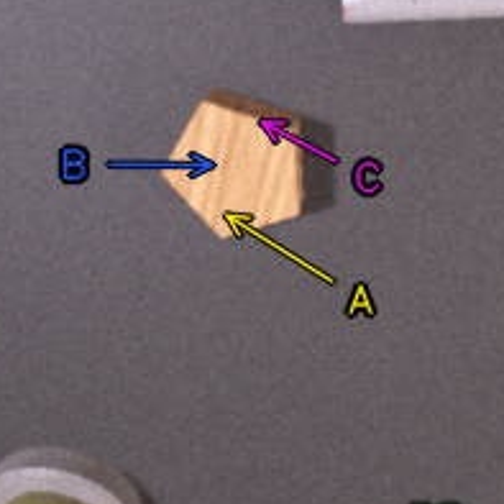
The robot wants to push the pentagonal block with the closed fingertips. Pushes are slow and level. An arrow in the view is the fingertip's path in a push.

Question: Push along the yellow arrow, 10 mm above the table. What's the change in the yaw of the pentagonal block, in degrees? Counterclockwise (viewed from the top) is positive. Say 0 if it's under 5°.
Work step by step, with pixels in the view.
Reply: The push goes from (332, 281) to (227, 215).
In the view, it goes mostly left.
The center of mass is at (239, 164).
The push's line passes below the center of mass.
Pushing left, below the center of mass, turns it clockwise.
Answer: -25
